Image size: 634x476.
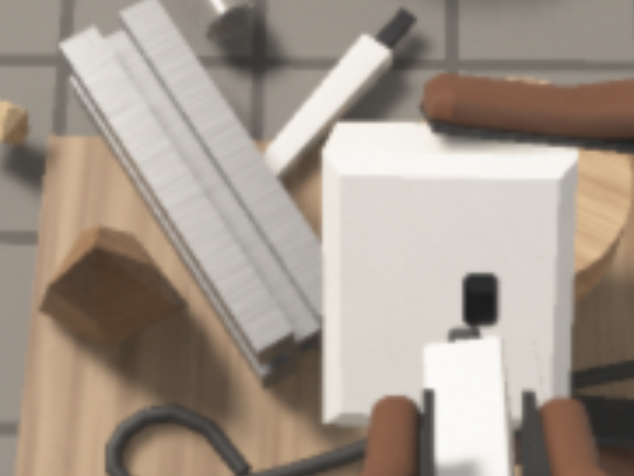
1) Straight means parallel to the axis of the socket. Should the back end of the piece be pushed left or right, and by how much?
Left, 2°
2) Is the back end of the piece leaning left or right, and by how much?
Right, 2°
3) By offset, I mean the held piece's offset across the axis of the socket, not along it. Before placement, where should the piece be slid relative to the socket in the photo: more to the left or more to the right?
It should be slid more to the right.
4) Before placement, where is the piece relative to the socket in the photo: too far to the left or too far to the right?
It's too far to the left.
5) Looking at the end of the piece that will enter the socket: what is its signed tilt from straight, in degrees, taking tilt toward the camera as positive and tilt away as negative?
-3°
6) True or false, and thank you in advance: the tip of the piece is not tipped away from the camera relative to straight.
False
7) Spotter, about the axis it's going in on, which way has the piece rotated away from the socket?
Counterclockwise
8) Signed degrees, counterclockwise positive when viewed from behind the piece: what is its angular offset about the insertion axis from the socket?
+8
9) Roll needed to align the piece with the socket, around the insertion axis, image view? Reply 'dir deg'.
cw 8
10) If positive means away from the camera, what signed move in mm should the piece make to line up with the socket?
-0.8 mm
